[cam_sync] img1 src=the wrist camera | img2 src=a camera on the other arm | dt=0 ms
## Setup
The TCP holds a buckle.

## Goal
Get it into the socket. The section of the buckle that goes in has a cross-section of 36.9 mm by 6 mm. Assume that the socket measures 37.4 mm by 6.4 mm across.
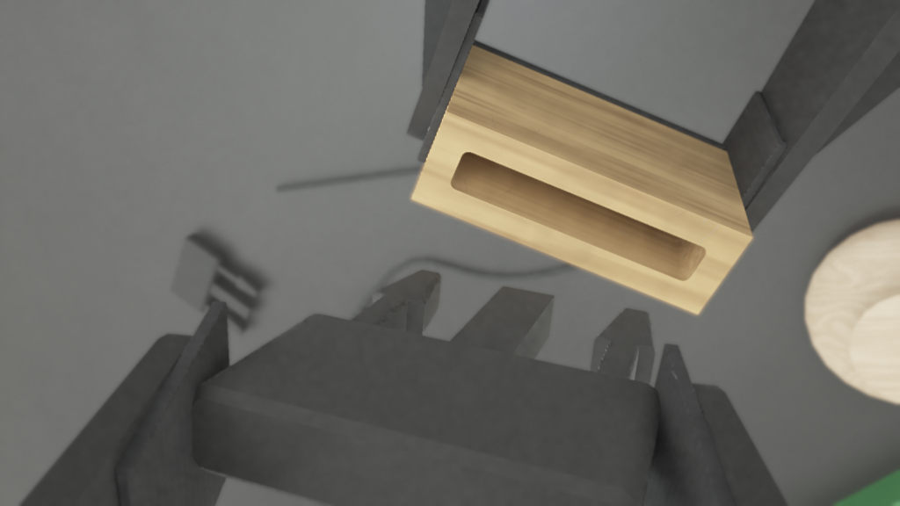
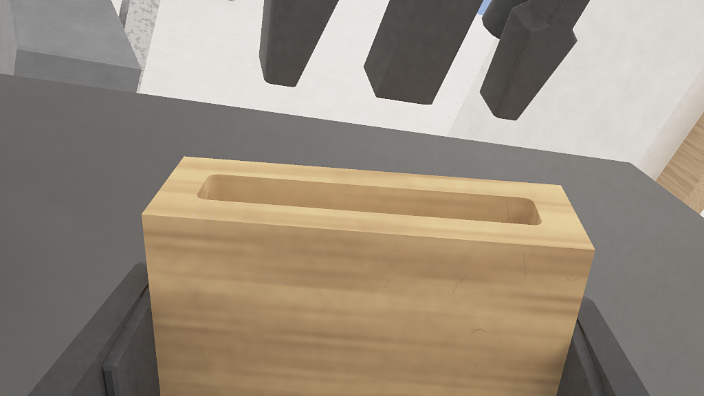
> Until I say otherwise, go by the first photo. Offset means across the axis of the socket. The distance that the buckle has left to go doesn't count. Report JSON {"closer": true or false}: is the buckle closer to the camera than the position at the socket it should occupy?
{"closer": false}

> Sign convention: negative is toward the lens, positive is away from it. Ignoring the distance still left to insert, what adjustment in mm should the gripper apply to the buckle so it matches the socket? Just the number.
-10.0

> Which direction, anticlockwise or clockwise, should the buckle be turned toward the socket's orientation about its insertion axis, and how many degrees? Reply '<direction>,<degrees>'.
clockwise,20

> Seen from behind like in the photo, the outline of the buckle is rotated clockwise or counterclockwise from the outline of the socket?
counterclockwise

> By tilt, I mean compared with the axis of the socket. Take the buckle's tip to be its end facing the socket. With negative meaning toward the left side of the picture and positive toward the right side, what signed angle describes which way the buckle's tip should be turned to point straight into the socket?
-11°

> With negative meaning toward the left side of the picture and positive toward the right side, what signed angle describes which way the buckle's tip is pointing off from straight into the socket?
+11°

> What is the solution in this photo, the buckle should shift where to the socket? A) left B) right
B

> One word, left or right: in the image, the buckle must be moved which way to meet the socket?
right

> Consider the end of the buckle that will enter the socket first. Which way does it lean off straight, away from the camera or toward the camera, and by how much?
Away from the camera, 18°
